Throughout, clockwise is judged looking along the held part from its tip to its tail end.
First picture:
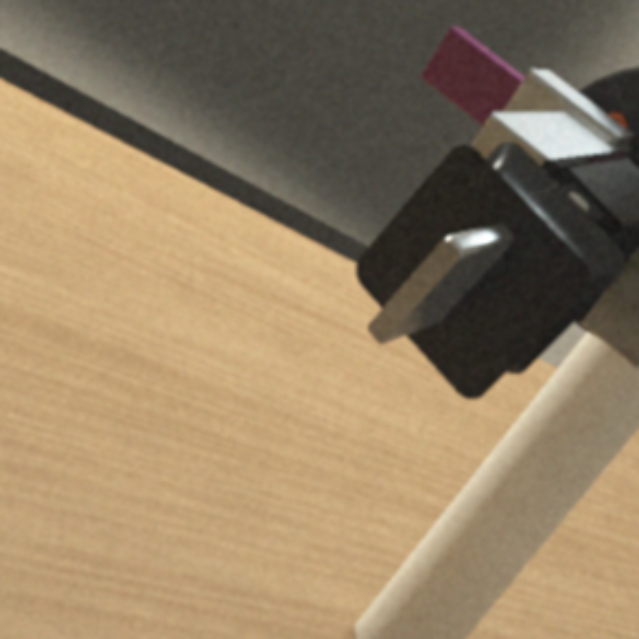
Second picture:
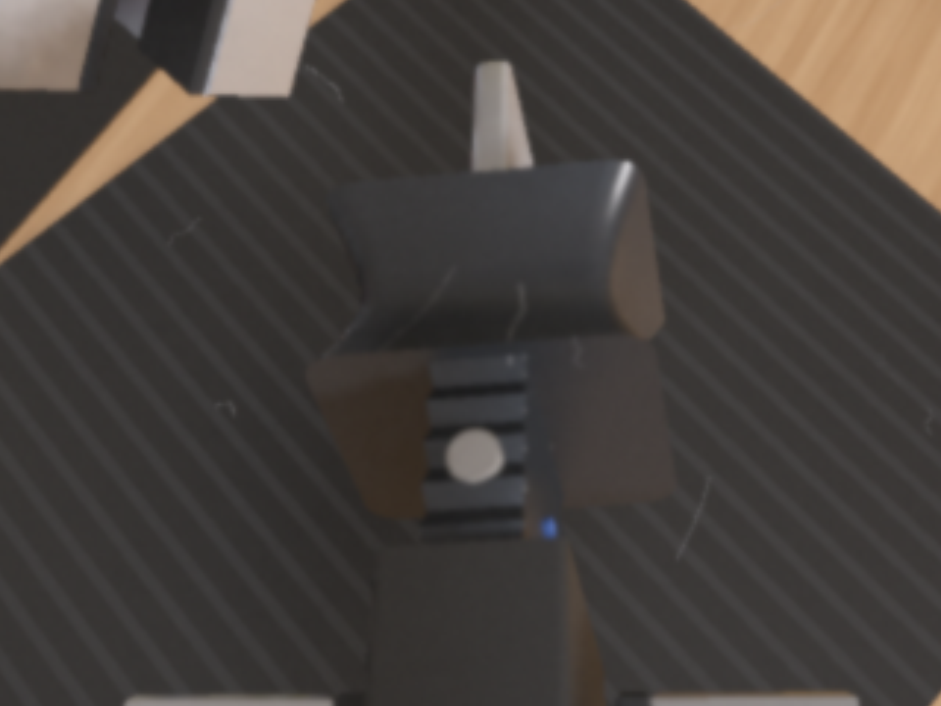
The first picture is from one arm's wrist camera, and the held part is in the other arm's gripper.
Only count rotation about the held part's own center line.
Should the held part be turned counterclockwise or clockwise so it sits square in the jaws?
Counterclockwise

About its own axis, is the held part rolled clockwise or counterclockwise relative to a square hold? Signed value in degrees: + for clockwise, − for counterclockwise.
+8
